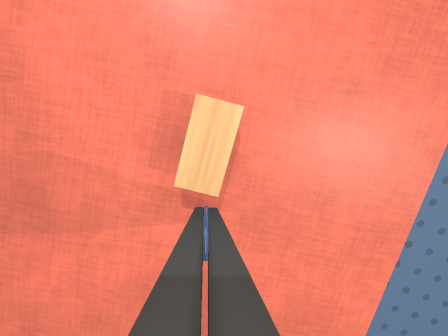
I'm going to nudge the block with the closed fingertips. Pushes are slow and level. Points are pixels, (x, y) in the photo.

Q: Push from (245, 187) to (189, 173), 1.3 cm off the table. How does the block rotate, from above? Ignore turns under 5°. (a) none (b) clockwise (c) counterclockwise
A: b
